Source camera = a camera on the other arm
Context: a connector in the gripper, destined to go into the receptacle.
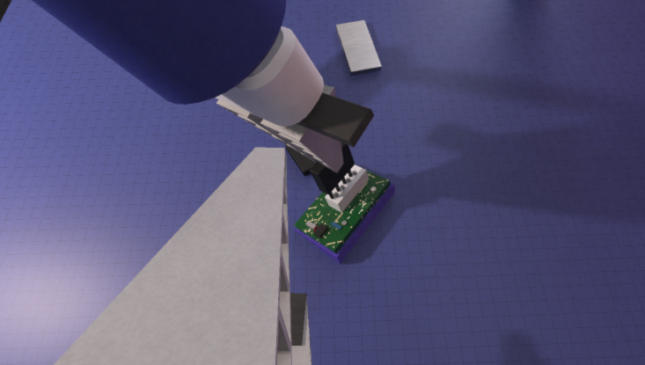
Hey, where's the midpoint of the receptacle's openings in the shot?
(345, 183)

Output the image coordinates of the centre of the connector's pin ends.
(341, 186)

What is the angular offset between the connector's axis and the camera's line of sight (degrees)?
40.4 deg

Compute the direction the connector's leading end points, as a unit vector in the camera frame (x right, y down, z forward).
[0.26, 0.56, 0.79]

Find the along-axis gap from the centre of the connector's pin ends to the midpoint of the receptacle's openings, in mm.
1 mm

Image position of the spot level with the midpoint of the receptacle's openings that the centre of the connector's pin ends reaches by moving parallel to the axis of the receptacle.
(342, 187)

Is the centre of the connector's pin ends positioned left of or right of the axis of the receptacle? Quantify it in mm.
left, 4 mm

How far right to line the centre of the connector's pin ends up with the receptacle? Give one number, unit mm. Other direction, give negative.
+4

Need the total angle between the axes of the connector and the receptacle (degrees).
1.0 deg
